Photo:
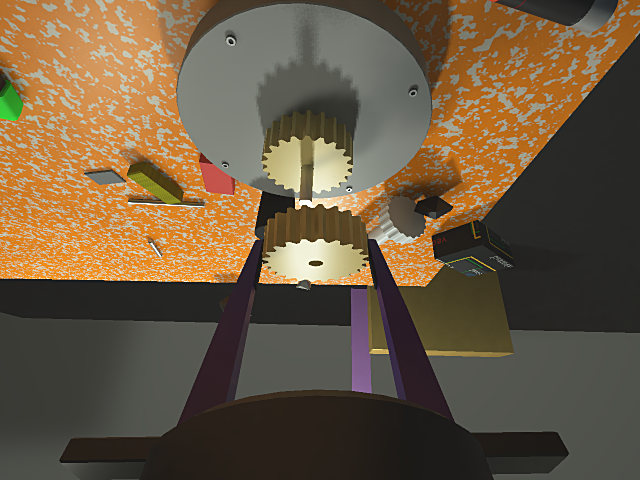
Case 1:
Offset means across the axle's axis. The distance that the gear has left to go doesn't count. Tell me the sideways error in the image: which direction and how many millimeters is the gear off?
Right, 6 mm

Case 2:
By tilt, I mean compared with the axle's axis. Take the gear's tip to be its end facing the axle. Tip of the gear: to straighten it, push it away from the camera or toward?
Toward

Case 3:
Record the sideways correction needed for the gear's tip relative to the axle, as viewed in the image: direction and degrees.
Right, 2°
